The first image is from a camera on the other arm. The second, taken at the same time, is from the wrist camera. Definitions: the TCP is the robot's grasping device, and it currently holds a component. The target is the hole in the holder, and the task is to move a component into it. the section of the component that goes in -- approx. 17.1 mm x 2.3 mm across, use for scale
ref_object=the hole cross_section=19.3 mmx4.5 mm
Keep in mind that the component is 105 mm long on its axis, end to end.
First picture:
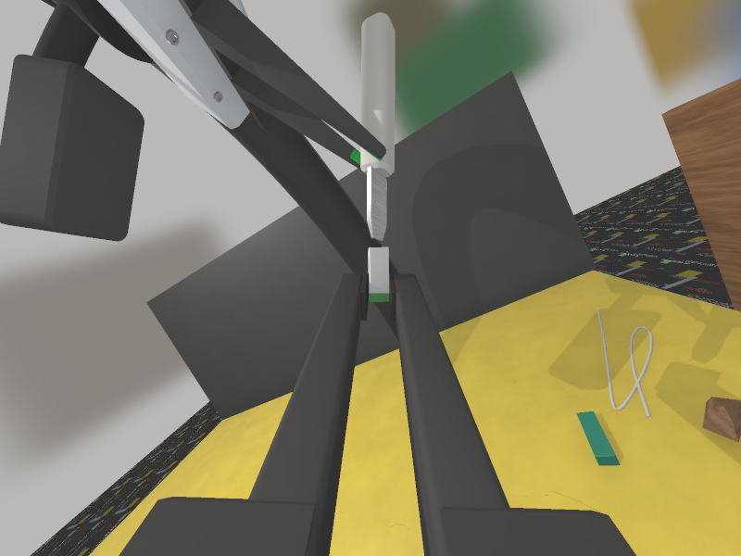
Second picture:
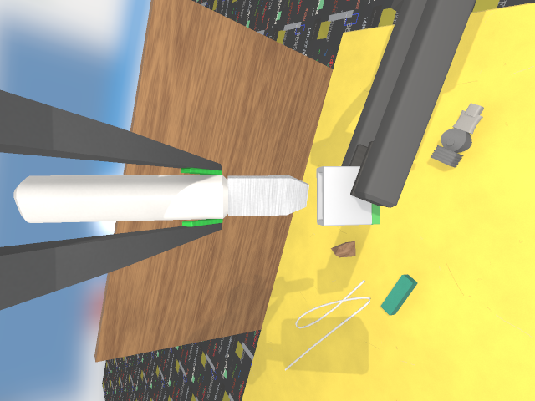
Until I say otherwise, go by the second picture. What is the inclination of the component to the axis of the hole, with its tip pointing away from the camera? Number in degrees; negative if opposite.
-1

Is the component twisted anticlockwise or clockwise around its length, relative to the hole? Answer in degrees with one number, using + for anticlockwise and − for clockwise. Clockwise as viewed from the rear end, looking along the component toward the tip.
-30

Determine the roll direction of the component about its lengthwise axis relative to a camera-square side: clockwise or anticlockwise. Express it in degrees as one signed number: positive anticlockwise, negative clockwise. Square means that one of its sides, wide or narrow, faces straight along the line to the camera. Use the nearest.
-30

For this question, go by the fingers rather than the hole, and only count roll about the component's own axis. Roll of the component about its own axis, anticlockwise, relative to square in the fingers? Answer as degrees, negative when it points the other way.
-30

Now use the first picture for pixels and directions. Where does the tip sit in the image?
(377, 239)

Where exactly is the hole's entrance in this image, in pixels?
(377, 250)

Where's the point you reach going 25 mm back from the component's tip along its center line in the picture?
(377, 188)

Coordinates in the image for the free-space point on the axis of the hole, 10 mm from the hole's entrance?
(376, 230)

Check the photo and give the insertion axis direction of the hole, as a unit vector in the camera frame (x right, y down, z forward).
[0.02, 1.00, -0.02]

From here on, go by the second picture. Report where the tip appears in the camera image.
(307, 195)

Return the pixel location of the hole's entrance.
(320, 196)

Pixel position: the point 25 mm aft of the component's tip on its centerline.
(245, 196)

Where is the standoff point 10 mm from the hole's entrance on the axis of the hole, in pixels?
(296, 196)

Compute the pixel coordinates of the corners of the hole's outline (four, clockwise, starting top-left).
(318, 172), (321, 172), (322, 220), (318, 219)

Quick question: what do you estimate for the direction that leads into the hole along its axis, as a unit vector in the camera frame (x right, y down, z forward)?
[0.99, -0.02, 0.16]

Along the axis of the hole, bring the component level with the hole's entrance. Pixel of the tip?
(320, 195)

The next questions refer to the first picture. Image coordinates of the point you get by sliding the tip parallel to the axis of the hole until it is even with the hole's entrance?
(377, 250)

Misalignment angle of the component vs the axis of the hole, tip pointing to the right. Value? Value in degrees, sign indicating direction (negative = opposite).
-1
